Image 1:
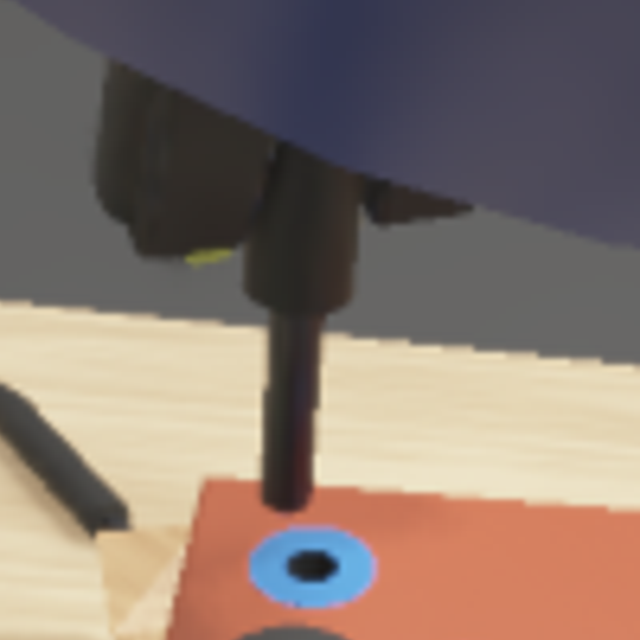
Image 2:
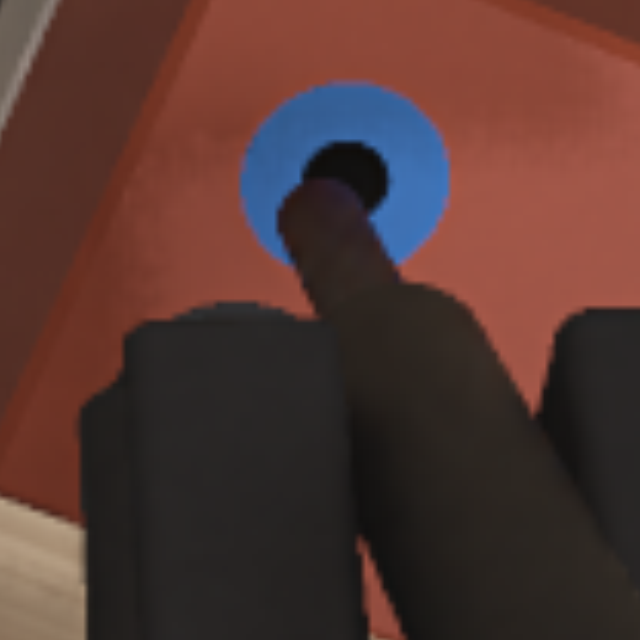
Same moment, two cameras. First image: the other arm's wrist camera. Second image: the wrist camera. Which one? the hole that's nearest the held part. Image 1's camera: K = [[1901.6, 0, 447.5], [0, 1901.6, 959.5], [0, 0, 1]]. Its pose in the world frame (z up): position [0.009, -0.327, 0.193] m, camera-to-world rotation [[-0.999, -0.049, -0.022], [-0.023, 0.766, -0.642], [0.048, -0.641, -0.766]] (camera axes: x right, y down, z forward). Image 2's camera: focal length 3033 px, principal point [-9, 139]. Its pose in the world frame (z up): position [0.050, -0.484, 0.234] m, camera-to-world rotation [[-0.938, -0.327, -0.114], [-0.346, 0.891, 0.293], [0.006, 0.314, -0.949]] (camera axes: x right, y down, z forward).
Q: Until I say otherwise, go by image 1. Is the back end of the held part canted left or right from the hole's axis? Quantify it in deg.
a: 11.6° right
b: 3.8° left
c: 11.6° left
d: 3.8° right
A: d

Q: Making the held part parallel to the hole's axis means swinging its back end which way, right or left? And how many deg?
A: 3.8° left

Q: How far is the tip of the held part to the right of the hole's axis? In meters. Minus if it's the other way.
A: -0.0020

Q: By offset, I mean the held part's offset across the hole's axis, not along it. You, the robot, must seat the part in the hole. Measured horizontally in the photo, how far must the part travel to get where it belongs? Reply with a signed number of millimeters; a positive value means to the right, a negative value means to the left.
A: +2.0 mm
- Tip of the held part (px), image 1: [285, 503]
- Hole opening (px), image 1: [312, 566]
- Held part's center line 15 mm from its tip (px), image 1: [295, 326]
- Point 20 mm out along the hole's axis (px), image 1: [310, 338]
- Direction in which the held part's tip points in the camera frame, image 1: [-0.11, 0.65, 0.75]
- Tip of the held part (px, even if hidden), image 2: [317, 215]
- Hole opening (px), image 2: [345, 182]
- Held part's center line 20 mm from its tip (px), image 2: [405, 390]
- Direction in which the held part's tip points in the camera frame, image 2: [-0.07, -0.32, 0.94]
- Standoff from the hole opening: 0.0060 m
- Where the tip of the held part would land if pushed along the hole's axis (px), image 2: [304, 172]
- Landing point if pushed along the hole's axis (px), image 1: [286, 567]
